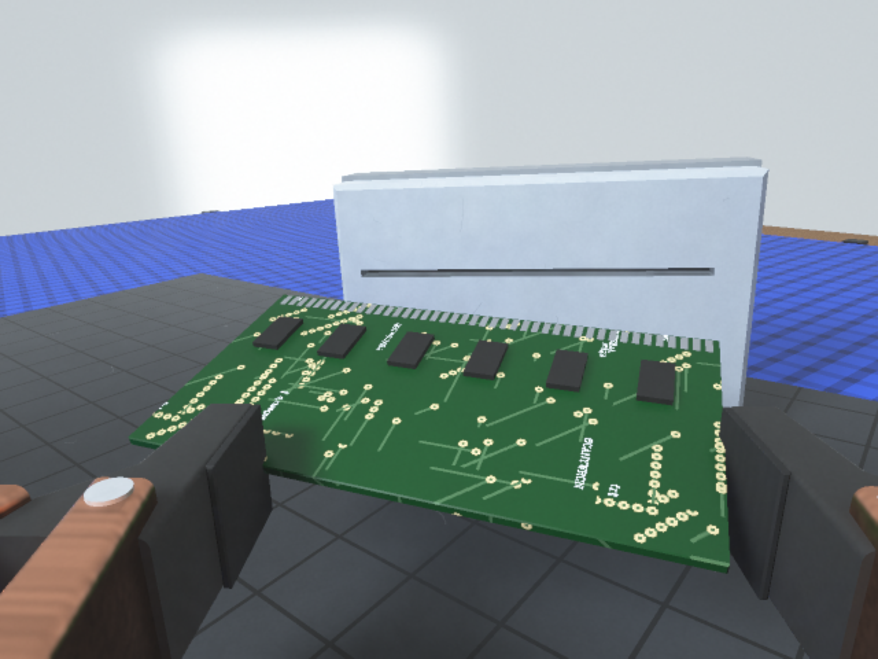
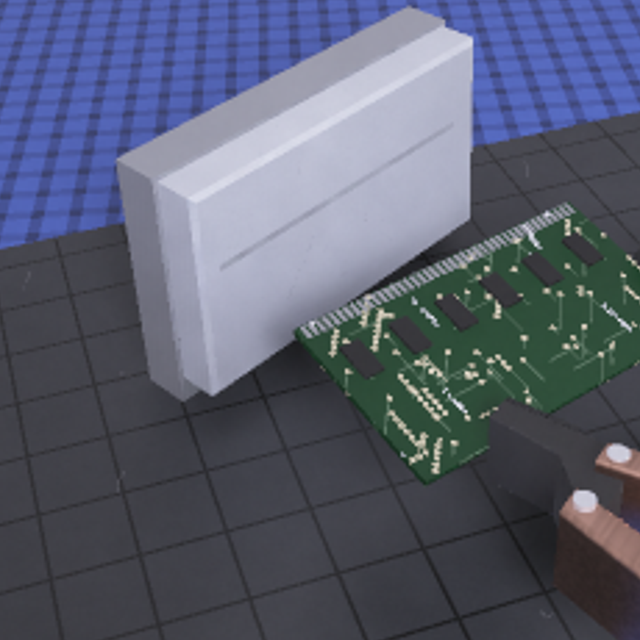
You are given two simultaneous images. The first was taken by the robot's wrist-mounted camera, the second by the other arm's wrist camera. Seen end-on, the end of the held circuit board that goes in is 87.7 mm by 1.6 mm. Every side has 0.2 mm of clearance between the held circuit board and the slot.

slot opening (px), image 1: (527, 272)
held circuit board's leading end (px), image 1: (476, 318)
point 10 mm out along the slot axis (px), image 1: (524, 282)
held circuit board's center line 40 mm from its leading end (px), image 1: (399, 458)
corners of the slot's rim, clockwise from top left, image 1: (366, 269), (707, 267), (706, 276), (367, 277)
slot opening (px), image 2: (344, 191)
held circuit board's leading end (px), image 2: (439, 262)
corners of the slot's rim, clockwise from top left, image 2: (224, 262), (448, 124), (448, 130), (225, 268)
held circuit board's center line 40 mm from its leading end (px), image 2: (552, 376)
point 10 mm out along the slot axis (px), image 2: (373, 205)
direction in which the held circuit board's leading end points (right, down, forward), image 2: [-0.59, -0.61, 0.53]
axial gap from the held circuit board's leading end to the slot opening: 39 mm
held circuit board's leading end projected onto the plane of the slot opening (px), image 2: (325, 204)
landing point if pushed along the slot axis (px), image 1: (498, 273)
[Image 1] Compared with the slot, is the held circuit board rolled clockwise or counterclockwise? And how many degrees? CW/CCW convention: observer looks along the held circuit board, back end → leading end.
clockwise, 2°
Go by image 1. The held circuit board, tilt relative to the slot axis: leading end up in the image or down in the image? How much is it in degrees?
up, 15°
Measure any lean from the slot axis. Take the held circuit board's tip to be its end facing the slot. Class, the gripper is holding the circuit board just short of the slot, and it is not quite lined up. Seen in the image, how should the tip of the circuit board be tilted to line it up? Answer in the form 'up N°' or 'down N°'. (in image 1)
down 15°
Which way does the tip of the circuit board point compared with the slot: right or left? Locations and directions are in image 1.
Right
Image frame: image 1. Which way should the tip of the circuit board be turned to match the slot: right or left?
Left
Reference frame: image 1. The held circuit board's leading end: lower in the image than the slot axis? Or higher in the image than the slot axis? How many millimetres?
lower, 1 mm
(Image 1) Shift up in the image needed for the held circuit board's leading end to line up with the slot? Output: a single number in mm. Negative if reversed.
+1
